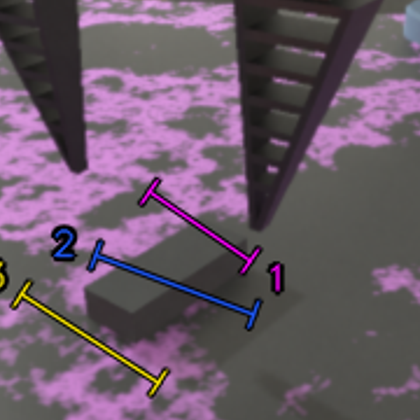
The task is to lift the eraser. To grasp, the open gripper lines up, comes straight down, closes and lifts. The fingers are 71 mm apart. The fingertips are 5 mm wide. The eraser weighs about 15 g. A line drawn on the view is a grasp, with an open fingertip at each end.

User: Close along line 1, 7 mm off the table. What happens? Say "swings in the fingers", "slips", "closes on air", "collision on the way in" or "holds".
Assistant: slips
